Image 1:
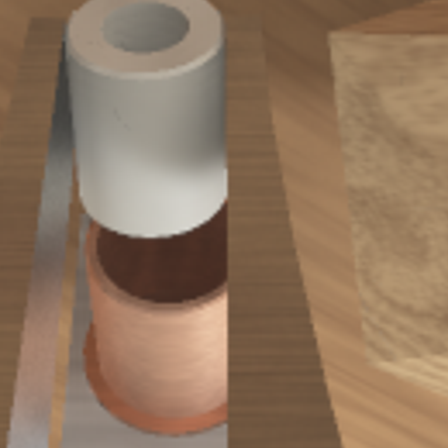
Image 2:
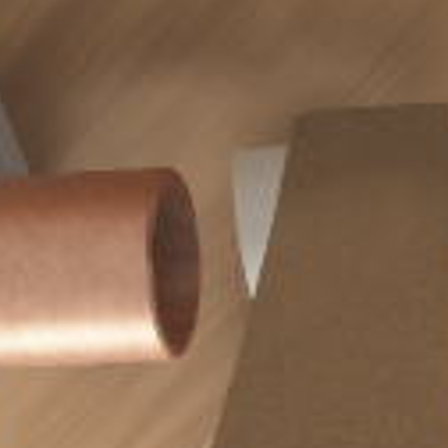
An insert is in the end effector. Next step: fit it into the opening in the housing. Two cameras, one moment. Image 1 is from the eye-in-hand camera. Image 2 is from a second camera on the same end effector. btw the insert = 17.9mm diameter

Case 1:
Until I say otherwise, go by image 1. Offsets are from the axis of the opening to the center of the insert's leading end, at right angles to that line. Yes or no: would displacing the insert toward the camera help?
Yes

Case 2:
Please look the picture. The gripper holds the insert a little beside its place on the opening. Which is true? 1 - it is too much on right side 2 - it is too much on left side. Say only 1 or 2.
2

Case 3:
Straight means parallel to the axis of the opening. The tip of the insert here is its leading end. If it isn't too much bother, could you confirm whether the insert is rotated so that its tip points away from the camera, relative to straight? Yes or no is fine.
No

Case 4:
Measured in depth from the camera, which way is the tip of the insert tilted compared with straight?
Toward the camera

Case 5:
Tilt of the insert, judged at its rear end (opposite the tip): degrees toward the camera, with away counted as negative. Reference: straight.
-8.5°
